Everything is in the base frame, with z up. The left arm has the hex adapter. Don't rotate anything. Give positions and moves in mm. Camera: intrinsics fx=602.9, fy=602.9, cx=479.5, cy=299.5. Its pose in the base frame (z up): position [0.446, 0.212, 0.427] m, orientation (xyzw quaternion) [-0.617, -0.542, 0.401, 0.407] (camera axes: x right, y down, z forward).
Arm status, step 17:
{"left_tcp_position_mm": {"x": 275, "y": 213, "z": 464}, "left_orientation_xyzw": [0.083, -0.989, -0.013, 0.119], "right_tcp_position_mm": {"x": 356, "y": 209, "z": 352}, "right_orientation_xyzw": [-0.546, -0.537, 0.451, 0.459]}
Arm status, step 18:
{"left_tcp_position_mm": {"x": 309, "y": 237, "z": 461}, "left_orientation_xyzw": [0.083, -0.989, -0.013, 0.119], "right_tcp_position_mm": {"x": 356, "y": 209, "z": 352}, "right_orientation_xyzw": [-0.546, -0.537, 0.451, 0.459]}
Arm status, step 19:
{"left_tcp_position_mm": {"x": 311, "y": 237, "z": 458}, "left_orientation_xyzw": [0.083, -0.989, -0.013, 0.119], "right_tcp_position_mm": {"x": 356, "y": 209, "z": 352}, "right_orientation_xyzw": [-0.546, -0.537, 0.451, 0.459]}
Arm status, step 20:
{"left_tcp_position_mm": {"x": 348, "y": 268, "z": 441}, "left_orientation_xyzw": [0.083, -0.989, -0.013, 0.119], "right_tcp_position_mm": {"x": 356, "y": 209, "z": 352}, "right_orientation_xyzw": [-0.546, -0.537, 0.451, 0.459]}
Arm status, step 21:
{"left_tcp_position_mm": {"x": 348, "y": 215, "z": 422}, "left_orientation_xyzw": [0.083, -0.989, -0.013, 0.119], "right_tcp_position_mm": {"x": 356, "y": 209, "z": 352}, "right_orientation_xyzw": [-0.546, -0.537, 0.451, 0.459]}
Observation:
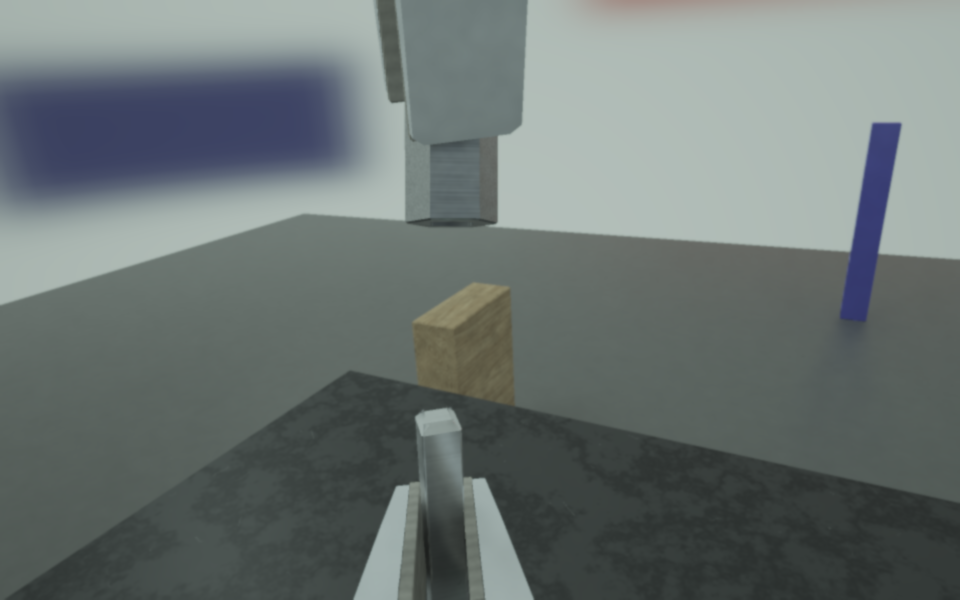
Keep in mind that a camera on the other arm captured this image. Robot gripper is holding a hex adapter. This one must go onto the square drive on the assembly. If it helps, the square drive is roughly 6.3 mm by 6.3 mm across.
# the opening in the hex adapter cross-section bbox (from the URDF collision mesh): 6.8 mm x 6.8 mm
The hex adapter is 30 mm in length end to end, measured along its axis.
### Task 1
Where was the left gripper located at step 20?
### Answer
{"x": 348, "y": 268, "z": 441}
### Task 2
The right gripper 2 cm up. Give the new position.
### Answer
{"x": 356, "y": 209, "z": 372}
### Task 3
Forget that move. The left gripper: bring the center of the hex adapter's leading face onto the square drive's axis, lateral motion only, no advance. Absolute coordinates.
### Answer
{"x": 355, "y": 211, "z": 422}
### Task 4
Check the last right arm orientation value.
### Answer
[-0.546, -0.537, 0.451, 0.459]
